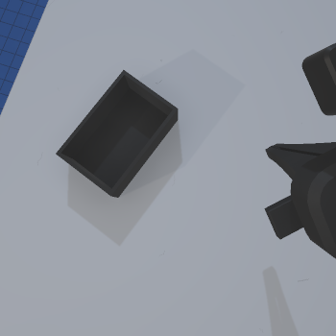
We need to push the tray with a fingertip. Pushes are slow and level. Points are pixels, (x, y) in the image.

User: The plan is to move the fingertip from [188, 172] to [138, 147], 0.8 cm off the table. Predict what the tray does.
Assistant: It slides along with almost no turn.
